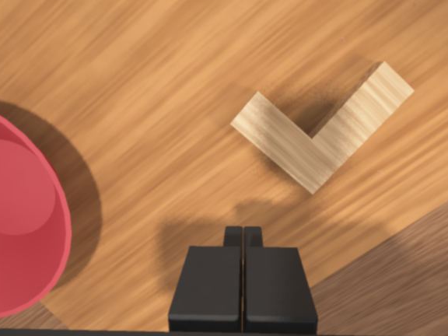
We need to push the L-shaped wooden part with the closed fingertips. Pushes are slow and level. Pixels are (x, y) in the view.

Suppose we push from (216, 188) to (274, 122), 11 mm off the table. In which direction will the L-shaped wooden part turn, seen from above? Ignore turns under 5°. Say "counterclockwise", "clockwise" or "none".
clockwise
